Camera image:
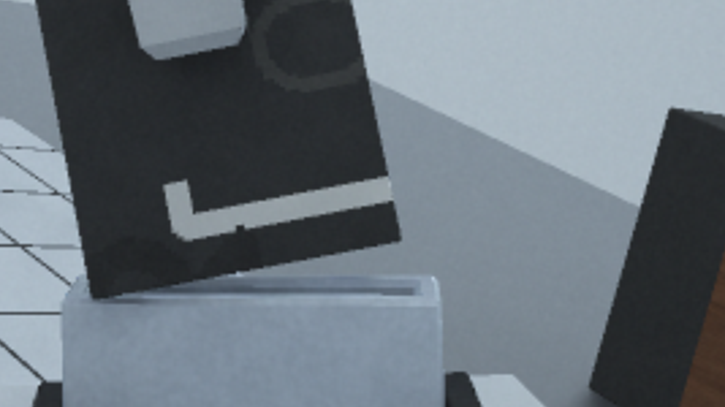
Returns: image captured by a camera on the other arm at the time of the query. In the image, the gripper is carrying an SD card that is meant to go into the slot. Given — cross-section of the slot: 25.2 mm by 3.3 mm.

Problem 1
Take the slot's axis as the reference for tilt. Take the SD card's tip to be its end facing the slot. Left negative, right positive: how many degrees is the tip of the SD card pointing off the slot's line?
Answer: 10°
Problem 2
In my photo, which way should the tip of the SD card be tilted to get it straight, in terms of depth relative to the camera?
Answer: Away from the camera
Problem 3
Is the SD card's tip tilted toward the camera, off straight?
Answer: Yes.
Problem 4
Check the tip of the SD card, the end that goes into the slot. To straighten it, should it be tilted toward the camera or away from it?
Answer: Away from it
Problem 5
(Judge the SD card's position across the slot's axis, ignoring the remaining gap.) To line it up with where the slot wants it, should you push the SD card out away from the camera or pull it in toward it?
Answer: Push out
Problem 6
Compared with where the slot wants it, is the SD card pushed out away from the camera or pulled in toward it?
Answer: Pulled in
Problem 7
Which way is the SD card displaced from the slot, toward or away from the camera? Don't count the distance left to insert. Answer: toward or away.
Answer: toward
